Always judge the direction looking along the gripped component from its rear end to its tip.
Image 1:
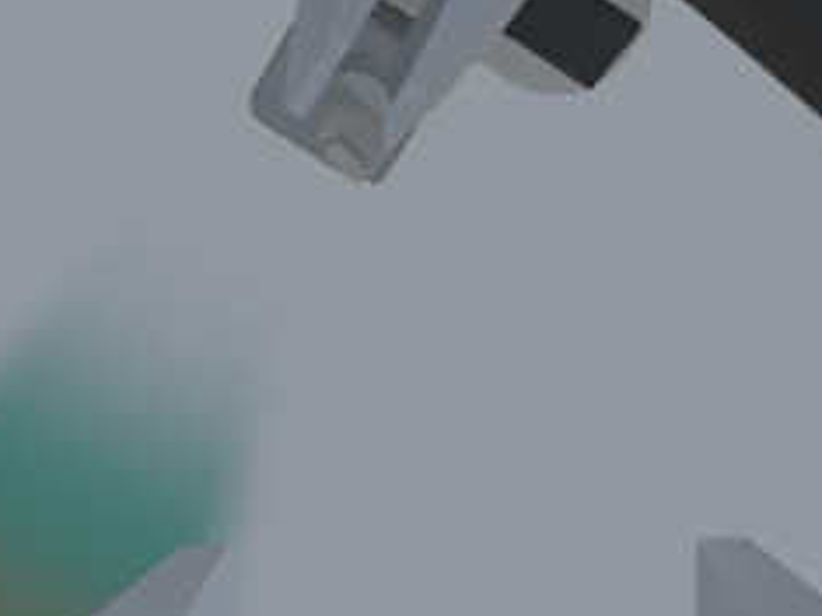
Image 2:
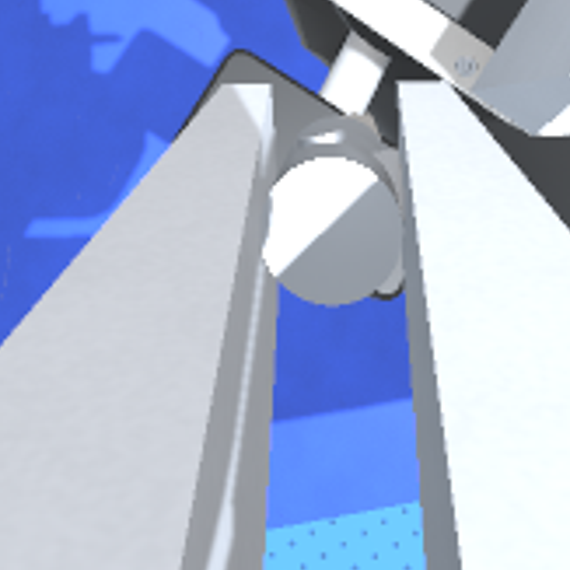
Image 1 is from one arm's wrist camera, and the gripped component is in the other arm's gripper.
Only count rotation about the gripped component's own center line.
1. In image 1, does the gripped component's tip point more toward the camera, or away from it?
Toward
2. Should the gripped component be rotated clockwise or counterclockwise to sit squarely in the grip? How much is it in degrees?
Clockwise, 10 degrees
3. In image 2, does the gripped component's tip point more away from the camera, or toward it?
Away
